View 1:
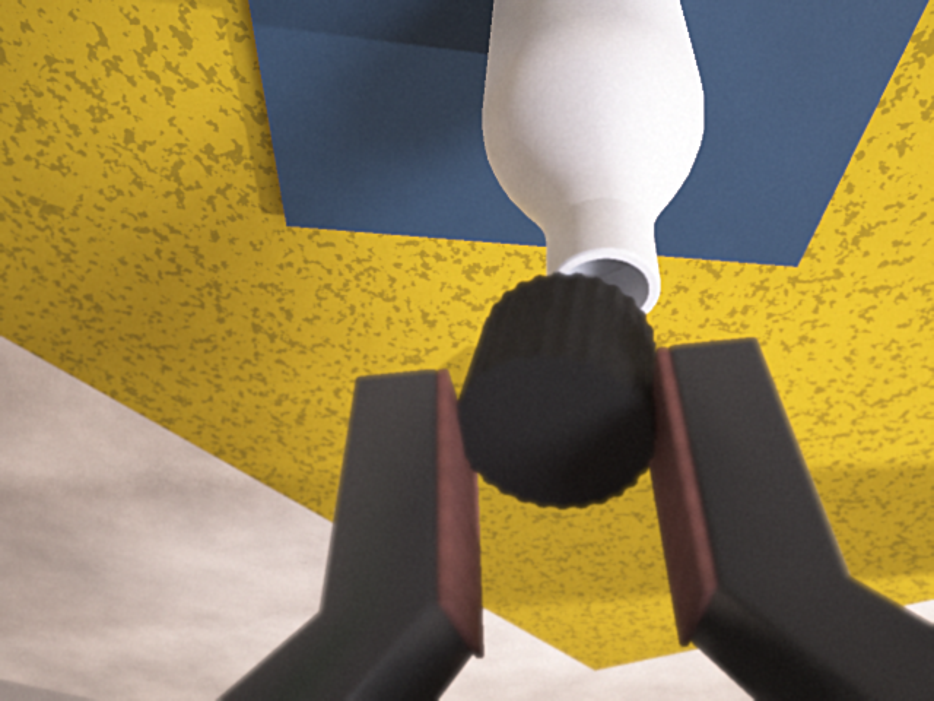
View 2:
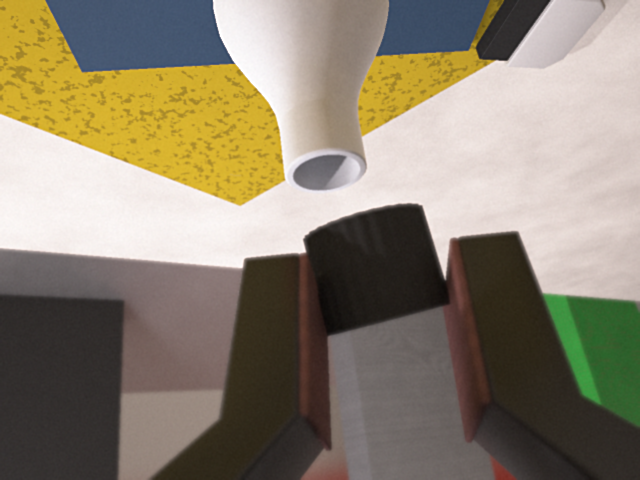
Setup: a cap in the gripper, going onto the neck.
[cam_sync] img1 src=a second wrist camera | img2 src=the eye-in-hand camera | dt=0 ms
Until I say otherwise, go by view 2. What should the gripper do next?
Tilt the cap's back end 6.1° left and 13.6° closer to the camera, pivoting on its leading end. Move the cap 4.7 mm left and 1.0 mm closer to the camera. Then slide it straight on.
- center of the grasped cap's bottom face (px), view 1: (567, 348)
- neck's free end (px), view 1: (602, 292)
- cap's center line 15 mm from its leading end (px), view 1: (553, 430)
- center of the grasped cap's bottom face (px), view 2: (362, 224)
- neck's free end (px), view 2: (326, 173)
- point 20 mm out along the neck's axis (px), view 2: (342, 282)
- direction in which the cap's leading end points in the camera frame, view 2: [-0.25, -0.95, 0.19]
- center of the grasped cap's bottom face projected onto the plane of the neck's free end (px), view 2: (353, 172)
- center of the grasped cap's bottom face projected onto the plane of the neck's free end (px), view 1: (565, 288)

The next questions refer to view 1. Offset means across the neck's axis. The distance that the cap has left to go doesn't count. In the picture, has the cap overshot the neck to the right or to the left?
It has overshot to the left.

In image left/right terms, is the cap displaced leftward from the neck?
Yes
